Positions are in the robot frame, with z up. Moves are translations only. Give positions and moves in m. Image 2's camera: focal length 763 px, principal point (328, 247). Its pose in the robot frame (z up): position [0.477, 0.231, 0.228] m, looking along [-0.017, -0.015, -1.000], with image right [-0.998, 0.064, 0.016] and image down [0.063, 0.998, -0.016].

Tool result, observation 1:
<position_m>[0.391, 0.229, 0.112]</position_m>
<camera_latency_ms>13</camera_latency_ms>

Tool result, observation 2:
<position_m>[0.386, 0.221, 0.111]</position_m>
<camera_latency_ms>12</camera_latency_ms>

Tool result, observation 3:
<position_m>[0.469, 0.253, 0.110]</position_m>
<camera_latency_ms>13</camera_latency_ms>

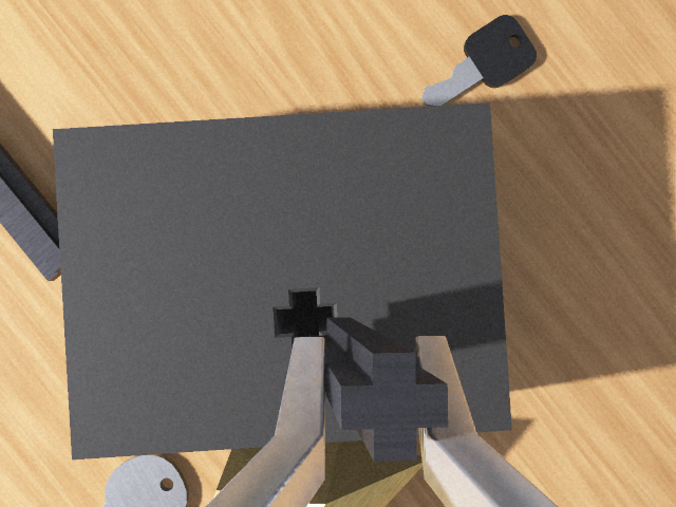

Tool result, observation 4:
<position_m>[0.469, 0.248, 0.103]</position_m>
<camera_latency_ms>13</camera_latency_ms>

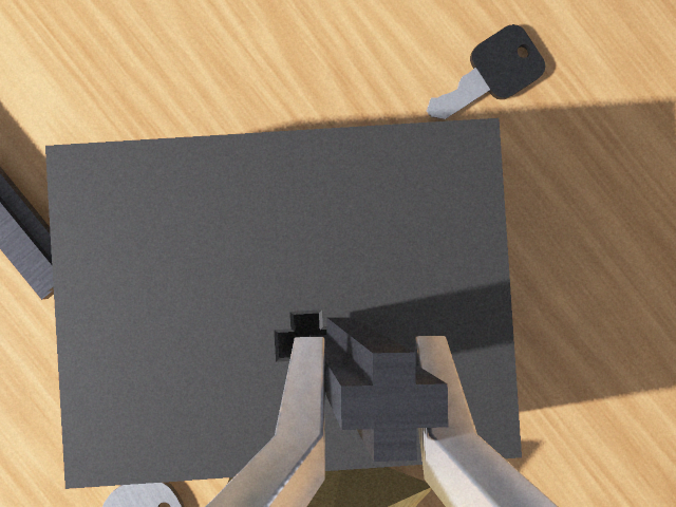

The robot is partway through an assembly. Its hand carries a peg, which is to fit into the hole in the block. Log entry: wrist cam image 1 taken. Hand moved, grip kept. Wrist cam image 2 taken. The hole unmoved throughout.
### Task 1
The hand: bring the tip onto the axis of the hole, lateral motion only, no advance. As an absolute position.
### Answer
[0.476, 0.247, 0.103]

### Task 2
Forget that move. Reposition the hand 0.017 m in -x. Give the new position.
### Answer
[0.452, 0.248, 0.103]

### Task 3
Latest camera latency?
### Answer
13 ms
